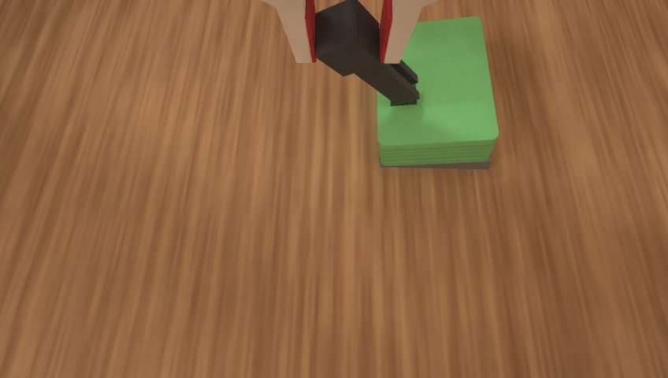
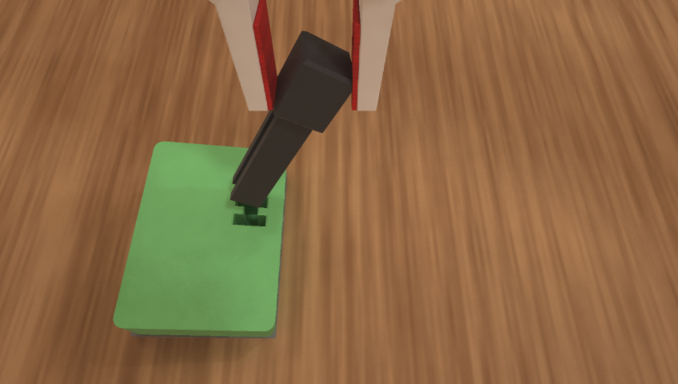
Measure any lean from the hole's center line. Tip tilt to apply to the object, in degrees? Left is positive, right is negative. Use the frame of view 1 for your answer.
+21°

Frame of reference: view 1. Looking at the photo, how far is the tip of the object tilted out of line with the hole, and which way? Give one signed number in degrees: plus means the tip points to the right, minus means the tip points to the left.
21°

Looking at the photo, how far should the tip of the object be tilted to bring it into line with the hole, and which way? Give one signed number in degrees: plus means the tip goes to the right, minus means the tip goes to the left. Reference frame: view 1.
-21°

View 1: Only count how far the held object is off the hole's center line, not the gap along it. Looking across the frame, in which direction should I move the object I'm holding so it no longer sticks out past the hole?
To the left.

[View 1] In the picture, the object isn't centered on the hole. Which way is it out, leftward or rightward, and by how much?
Rightward, 2.0 mm

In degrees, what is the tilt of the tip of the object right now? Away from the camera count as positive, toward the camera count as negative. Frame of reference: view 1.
+16°

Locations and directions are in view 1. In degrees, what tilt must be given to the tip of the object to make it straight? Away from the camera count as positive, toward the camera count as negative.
-16°

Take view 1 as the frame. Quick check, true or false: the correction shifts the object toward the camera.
False

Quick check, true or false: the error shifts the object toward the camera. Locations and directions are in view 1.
True
